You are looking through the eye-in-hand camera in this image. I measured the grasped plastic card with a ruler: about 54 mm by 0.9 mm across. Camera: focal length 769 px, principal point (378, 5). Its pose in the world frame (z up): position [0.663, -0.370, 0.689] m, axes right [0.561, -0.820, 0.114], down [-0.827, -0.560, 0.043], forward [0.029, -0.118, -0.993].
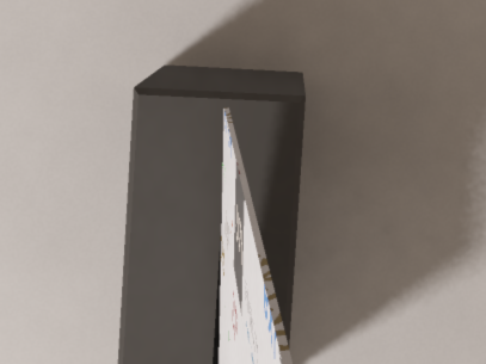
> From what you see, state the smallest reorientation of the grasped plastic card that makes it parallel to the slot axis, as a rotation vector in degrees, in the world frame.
[-11, 1, 0]
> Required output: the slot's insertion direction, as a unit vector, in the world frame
[0.00, 0.00, -1.00]
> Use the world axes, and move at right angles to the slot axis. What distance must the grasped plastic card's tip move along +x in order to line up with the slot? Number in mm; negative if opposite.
-9
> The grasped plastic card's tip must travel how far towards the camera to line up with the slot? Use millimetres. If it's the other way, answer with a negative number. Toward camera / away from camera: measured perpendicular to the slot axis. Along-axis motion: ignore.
-10
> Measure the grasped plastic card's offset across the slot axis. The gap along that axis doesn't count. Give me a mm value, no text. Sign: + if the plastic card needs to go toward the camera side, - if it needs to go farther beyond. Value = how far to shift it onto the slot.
-10
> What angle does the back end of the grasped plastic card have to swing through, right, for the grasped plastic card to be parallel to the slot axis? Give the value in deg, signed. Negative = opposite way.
-9.7
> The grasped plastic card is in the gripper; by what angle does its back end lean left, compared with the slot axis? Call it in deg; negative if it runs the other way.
-9.7
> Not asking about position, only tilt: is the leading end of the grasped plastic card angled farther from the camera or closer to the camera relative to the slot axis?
Closer
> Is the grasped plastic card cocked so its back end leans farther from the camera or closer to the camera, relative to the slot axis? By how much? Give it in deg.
Farther, 4.7 deg
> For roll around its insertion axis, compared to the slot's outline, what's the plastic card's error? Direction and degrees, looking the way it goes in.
Counterclockwise 2.3°
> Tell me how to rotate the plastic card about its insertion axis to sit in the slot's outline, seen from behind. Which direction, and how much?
Clockwise, 2.3 degrees
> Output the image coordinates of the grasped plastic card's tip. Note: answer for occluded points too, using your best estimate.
(223, 242)
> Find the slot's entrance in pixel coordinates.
(224, 284)
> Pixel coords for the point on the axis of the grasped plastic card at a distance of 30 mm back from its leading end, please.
(236, 330)
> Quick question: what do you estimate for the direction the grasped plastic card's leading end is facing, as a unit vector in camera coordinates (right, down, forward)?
[-0.26, -0.16, 0.95]
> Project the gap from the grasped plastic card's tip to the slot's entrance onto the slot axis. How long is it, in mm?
5 mm
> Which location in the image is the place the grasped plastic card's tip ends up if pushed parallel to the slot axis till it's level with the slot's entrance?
(225, 234)
